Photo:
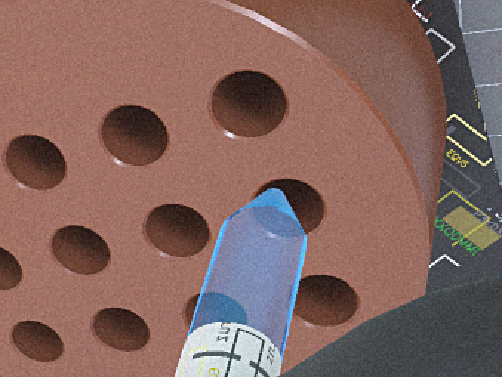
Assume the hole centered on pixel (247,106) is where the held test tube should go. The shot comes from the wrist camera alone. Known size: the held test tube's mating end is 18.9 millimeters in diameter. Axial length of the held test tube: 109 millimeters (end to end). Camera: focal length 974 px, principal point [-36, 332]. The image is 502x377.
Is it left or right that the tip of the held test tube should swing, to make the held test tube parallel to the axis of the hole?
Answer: Right

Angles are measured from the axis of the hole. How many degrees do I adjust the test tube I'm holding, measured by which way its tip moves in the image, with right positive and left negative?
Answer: 2°

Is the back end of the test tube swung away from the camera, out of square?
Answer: Yes

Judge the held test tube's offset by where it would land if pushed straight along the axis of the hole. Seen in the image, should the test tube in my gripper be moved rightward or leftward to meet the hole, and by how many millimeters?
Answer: Leftward, 14.0 mm

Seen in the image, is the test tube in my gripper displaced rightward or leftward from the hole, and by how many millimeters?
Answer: Rightward, 14.0 mm

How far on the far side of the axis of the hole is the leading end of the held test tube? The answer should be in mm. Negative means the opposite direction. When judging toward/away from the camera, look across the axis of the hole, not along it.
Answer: -10.8

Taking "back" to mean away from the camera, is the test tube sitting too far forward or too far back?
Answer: too far forward
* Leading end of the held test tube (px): [273, 196]
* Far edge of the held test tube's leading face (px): [270, 203]
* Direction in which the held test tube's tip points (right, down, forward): [0.36, -0.68, 0.64]
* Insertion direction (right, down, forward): [0.39, -0.64, 0.66]

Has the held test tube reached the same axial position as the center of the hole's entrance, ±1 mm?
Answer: No
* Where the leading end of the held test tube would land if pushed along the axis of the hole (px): [310, 87]
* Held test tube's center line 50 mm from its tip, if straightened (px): [227, 333]
